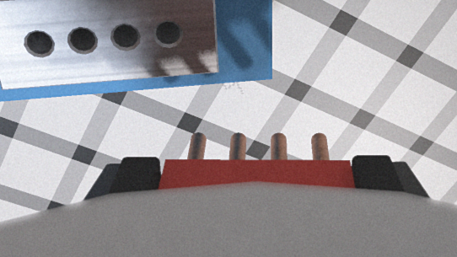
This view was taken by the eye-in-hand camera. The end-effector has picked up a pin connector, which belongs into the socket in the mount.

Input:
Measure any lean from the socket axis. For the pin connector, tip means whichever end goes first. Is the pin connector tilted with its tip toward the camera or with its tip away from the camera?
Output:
It's tilted 4° with its tip away from the camera.
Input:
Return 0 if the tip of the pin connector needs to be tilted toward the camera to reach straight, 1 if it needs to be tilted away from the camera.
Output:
0
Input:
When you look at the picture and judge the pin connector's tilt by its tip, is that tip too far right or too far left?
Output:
The tip is too far right.
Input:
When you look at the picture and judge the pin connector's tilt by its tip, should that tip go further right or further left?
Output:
The tip should go further left.
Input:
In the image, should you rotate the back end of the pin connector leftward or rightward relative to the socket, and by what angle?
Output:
Rightward, 8°
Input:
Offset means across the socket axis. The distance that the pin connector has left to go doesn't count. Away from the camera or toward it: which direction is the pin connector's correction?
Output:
Toward the camera.
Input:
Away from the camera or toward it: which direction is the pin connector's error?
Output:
Away from the camera.
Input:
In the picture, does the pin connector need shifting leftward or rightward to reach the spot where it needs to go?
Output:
It needs shifting leftward.
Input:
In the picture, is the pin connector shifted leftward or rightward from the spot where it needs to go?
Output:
It's shifted rightward.
